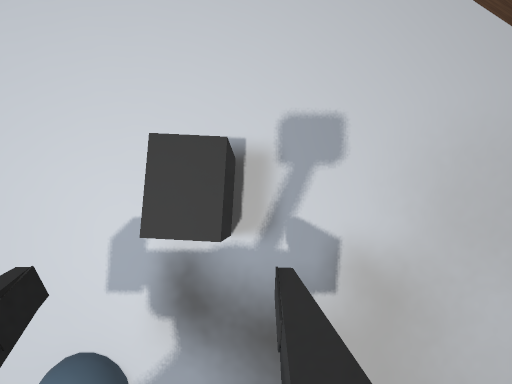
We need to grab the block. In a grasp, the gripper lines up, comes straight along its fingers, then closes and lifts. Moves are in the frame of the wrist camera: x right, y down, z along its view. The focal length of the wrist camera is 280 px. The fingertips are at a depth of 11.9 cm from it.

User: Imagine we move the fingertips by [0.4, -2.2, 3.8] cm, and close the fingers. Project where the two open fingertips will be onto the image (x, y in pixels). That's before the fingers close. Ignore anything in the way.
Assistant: [99, 221] and [276, 221]

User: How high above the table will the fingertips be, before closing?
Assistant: 5.0 cm

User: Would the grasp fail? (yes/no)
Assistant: no
